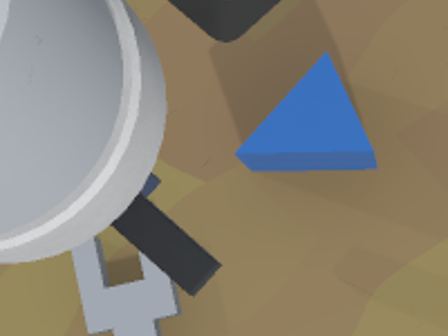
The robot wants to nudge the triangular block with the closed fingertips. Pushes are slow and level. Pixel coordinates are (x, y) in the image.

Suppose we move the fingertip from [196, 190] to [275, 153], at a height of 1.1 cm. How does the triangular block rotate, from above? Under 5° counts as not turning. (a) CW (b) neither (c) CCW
b

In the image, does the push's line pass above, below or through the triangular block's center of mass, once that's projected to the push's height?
Through it
